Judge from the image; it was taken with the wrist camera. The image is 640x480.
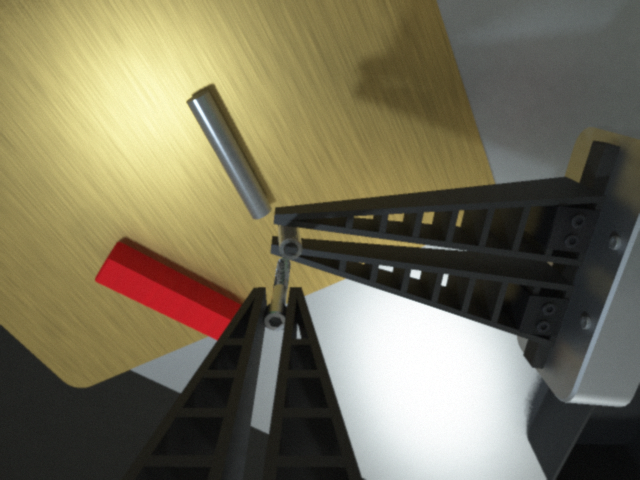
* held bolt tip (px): [284, 263]
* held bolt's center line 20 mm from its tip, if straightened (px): [286, 288]
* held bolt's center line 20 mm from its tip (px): [279, 294]
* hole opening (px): [290, 249]
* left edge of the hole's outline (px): [283, 250]
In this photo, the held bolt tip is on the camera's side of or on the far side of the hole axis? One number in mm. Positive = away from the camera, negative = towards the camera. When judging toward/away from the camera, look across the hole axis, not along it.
4
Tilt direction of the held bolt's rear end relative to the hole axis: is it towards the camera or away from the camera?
away
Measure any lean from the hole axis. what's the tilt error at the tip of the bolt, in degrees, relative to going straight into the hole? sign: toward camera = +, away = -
+7°
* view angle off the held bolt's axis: 32 degrees
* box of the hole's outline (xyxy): [283, 242, 298, 256]
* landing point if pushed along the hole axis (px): [284, 261]
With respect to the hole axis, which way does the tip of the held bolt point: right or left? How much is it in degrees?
7 degrees right
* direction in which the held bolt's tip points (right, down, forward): [0.01, -0.48, 0.88]
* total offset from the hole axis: 5 mm
